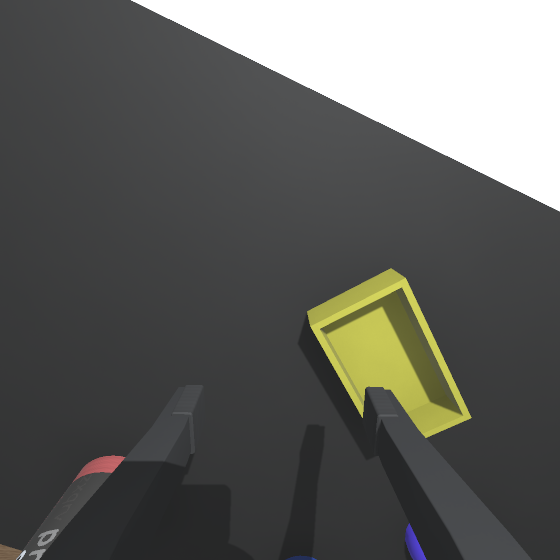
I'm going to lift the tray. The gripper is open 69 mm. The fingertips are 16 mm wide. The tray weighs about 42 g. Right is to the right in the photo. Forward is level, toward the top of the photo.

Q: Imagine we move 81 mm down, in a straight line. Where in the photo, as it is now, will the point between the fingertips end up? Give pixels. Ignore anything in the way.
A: (283, 329)

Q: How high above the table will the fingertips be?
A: -3 mm

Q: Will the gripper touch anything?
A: Yes

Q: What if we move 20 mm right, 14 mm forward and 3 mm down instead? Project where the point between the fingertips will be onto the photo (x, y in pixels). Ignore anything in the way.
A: (331, 373)

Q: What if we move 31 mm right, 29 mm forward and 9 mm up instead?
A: (364, 355)

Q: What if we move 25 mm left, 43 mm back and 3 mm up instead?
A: (229, 488)

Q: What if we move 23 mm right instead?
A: (337, 404)

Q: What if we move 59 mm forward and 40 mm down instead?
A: (284, 253)

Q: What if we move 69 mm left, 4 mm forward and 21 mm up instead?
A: (98, 430)
